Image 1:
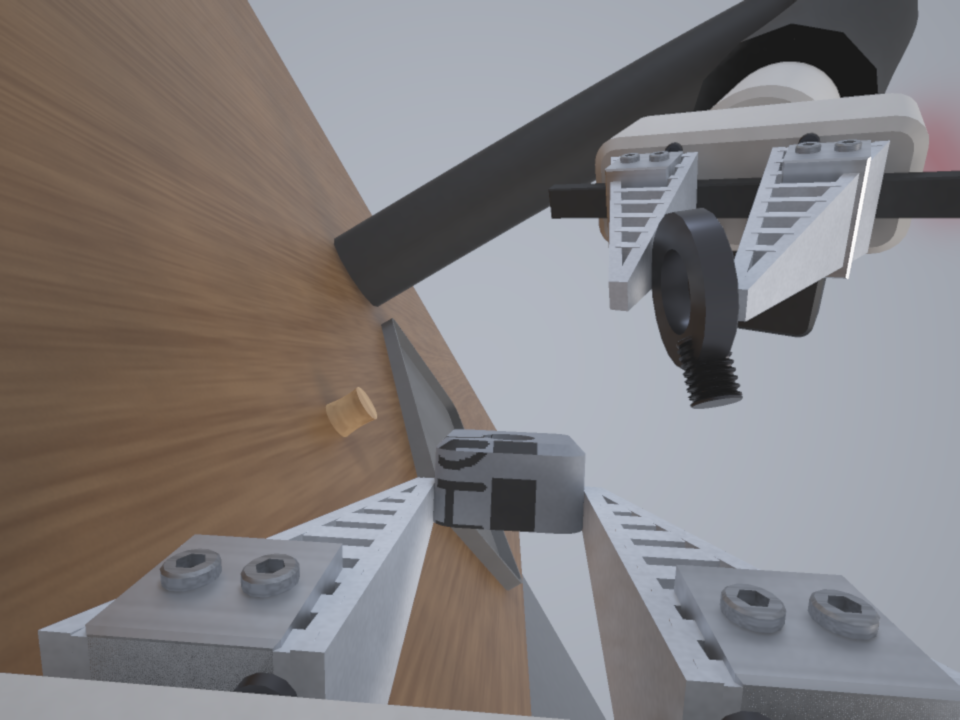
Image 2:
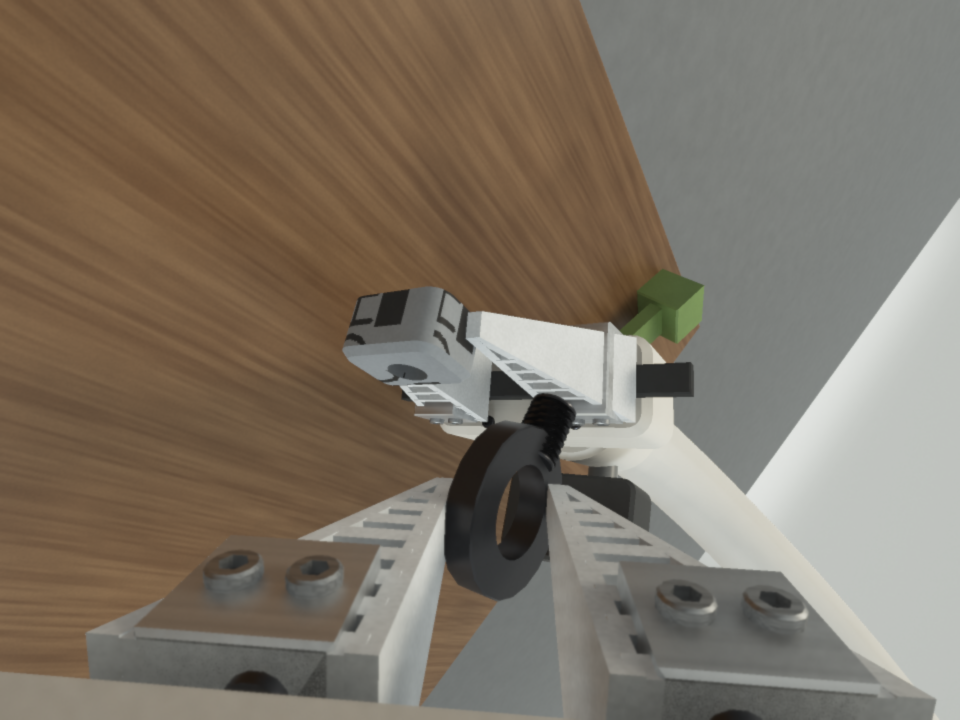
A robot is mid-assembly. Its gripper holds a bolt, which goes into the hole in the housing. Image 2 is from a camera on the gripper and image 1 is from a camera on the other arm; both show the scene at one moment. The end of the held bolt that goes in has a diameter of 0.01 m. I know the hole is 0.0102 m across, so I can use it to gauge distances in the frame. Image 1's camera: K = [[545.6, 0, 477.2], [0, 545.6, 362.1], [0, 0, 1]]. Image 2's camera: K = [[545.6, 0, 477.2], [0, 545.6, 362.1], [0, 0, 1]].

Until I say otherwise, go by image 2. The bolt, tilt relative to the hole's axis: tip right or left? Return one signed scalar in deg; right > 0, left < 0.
16
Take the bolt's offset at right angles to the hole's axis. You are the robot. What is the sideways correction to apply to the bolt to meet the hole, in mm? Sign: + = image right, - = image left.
-34.3 mm
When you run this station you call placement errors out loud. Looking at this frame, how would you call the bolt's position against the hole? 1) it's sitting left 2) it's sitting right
2
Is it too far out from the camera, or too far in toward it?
Too far in toward the camera, 19.8 mm.
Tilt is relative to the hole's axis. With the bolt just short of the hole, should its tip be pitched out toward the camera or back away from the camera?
Out toward the camera
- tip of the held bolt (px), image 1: [716, 403]
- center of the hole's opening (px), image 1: [509, 437]
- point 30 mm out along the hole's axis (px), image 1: [515, 288]
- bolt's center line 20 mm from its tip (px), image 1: [693, 307]
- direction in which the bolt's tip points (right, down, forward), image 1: [0.11, 0.95, -0.28]
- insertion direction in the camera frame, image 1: [-0.04, 1.00, -0.02]
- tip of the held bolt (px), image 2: [554, 406]
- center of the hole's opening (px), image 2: [407, 372]
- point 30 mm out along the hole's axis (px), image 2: [378, 492]
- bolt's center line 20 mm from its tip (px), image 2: [517, 490]
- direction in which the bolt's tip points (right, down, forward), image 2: [0.43, -0.77, 0.48]
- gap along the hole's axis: 8.6 mm
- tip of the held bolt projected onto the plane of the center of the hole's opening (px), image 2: [559, 368]
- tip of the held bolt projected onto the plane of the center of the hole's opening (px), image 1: [715, 448]
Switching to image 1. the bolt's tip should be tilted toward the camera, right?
no
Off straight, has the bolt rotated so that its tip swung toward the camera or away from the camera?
Toward the camera
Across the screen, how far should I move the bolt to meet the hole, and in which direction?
39.3 mm to the left
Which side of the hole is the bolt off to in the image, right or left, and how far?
Right, 39.3 mm
